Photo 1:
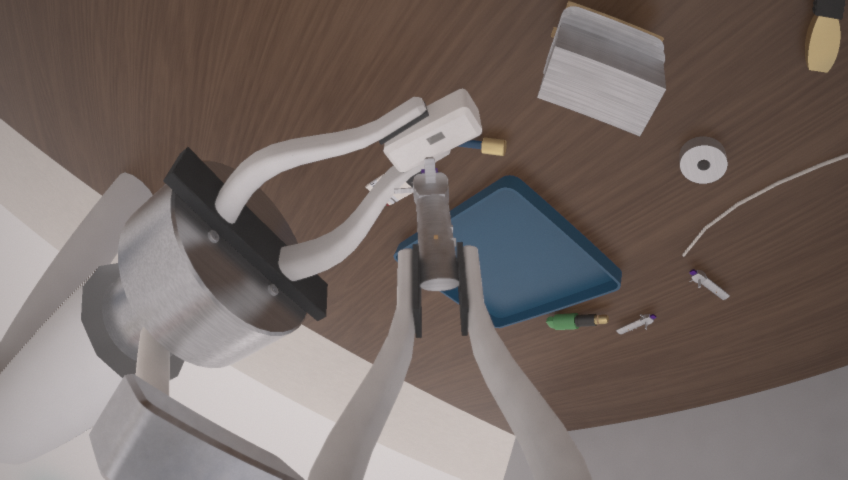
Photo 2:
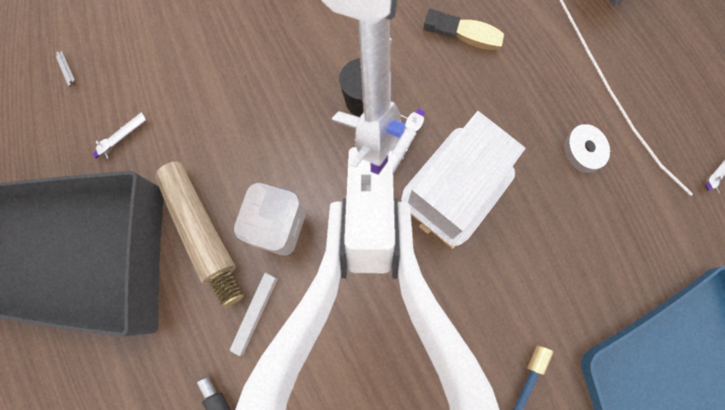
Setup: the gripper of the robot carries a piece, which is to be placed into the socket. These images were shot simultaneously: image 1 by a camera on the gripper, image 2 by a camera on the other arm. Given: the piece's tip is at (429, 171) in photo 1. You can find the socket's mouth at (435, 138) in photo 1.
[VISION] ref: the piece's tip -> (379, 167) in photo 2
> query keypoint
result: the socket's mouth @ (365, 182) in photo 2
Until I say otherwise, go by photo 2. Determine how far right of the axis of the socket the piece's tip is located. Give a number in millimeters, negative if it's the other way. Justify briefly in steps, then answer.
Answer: Tip at (379, 167), socket at (365, 182)
Gap along the axis ≈ 12.0 mm
Pushed straight in, it lands at (378, 196)
Its miss has a component of 12.9 px right
Scale that way ≈ 3.81 px/mm
Offset = 12.9 / 3.81 = 3.4 mm
Answer: +3.4
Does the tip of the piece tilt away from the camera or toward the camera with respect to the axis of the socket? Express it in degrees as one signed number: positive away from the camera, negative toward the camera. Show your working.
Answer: If it were straight, the piece would be seen about 39° from end-on
It's seen about 45° from end-on
Its rear end leans 45 - 39 = 6° away from the camera, so its tip points toward the camera
Answer: -6
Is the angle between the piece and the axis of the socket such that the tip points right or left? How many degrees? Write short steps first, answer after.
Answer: Tip at (379, 167)
30 mm back along its center line: (375, 56)
If it were straight, that would be at (382, 63)
The difference has a component of 7.0 px left
At about 5.41 px/mm, that's 7.0 / 5.41 = 1.3 mm
Its rear end leans asin(1.3 / 30) = 2° that way, so its tip points right
Answer: 2° right
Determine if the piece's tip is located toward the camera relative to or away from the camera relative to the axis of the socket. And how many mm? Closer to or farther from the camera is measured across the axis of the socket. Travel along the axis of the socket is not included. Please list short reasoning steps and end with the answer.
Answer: Photo 2: tip at (379, 167), socket at (365, 182)
Photo 1: tip at (429, 171), socket at (435, 138)
Let g be the gap along the axis, d the offset away from photo 2's camera, and s the offset to the right in photo 2
s ≈ 3.4 mm
In photo 2 it looks 3.7 mm out along the axis: 0.6 g + 0.8 d - 0.02 s = 3.7
In photo 1 it looks 10.6 mm out along the axis: 0.51 g - 0.43 d + 0.75 s = 10.6
Solving: g = 12.1 mm, d = -4.4 mm
Answer: 4.4 mm toward
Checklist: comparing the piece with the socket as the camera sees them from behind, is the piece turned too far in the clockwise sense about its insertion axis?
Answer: Yes
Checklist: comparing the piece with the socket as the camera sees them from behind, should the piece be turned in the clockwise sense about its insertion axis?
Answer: No
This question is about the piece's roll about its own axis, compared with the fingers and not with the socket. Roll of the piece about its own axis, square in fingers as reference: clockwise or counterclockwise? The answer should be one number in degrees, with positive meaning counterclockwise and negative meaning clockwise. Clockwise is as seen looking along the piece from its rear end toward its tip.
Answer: 0
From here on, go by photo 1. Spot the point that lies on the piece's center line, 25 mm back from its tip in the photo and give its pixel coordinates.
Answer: (433, 216)
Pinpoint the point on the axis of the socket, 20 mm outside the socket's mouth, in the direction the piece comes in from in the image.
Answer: (436, 172)
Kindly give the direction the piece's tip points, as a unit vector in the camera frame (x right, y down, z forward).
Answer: [-0.04, -0.61, 0.79]
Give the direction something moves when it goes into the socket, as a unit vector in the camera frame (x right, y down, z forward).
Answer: [0.02, -0.68, 0.73]
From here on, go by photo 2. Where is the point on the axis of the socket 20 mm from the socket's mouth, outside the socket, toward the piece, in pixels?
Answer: (365, 130)
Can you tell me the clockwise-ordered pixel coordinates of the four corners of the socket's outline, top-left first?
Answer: (360, 174), (371, 174), (371, 191), (360, 191)
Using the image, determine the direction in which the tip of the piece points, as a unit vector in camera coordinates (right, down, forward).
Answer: [0.05, 0.63, 0.77]
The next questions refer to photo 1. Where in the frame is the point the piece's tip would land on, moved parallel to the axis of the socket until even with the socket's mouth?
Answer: (429, 151)
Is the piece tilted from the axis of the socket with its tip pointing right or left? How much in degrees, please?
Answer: 3° left
